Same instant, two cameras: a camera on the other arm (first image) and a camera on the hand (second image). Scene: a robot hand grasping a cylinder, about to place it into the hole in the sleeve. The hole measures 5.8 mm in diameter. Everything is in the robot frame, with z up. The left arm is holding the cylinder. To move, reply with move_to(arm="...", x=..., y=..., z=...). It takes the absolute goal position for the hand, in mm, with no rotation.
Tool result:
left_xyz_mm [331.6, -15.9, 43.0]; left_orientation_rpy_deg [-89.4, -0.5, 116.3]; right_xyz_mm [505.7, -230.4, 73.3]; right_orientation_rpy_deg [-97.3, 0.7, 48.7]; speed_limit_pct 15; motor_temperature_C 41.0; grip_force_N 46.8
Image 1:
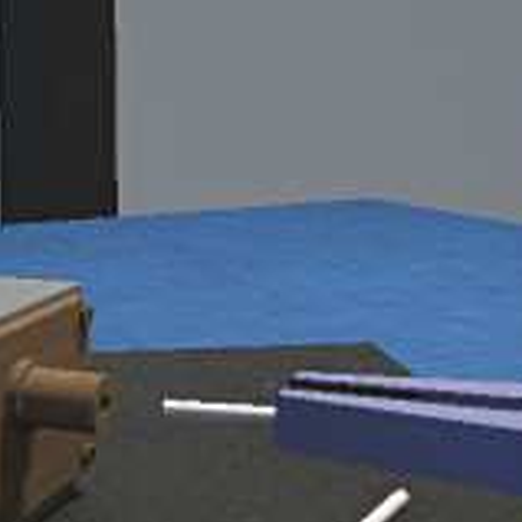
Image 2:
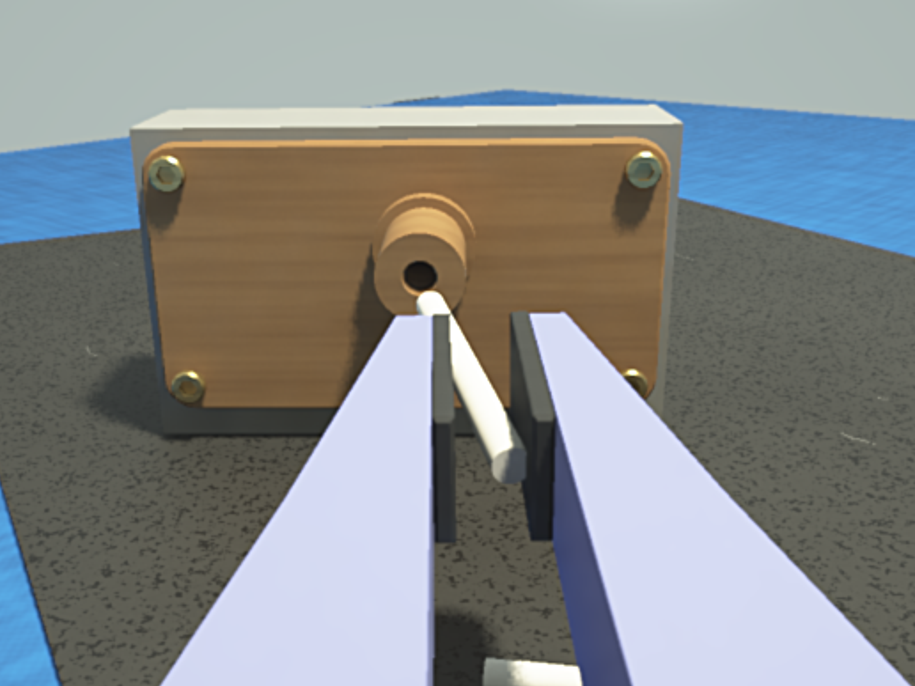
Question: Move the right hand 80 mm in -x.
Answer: move_to(arm="right", x=425.7, y=-230.4, z=73.3)

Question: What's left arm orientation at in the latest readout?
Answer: [-89.4, -0.5, 116.3]
